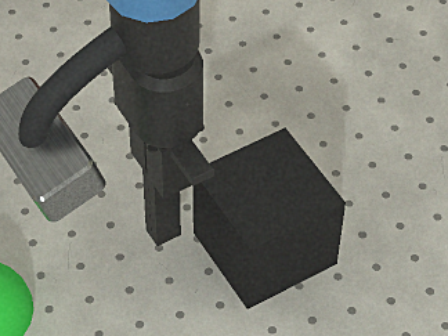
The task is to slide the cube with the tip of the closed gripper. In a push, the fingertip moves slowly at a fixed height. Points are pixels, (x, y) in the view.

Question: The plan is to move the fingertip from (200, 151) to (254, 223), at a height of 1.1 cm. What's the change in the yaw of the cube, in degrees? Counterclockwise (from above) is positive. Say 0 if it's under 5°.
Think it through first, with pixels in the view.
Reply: In the view, it goes mostly down.
The center of mass is at (266, 218). Projected to the push's height, it's at (265, 237).
The push's line passes through the center of mass.
Pushing down, through the center of mass, slides it with almost no turn.
Answer: 0
